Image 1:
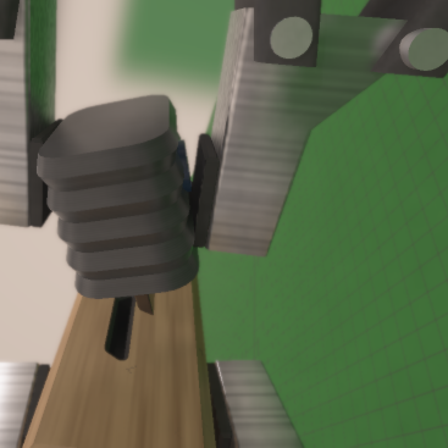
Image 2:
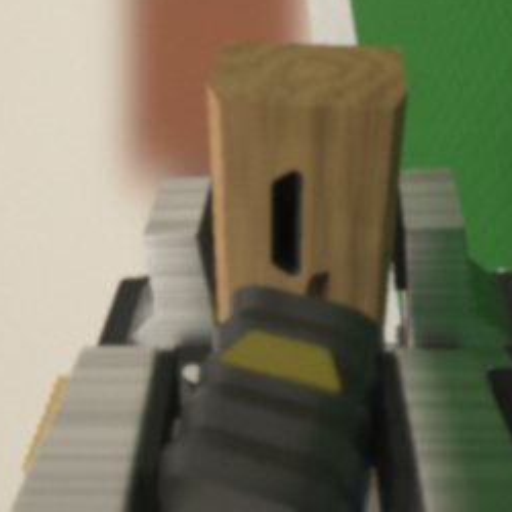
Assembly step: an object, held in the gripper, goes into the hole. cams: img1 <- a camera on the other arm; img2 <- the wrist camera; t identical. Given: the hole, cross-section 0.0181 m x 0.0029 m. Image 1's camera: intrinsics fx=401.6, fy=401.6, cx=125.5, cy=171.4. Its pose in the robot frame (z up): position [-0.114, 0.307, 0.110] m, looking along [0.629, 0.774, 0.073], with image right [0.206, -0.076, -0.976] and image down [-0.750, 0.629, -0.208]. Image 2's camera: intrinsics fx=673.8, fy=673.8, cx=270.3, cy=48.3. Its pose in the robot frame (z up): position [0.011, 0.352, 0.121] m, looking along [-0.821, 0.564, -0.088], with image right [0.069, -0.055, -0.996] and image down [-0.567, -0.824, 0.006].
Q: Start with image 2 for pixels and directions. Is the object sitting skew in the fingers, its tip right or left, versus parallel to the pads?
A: right

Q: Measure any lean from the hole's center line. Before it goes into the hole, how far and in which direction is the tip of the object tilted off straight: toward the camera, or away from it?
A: 5° toward the camera

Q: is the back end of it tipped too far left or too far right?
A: left

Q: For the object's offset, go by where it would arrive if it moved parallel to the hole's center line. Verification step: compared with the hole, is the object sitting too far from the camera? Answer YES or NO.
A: YES

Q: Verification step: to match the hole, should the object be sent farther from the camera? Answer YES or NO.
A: NO

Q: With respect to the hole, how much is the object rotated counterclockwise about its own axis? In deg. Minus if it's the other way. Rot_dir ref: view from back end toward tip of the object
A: 0

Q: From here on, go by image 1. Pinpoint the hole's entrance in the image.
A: (121, 321)

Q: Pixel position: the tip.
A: (148, 280)

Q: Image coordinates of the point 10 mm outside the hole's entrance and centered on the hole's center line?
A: (121, 278)

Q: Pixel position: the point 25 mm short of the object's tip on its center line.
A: (117, 150)

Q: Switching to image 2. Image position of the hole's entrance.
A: (286, 225)

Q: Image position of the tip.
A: (319, 313)

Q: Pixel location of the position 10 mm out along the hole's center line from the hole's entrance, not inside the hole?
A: (281, 273)

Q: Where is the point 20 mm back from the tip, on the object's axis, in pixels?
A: (276, 460)

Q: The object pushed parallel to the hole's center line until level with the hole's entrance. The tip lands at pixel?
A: (321, 248)

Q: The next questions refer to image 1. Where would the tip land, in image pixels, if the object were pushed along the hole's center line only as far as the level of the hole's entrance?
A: (147, 338)
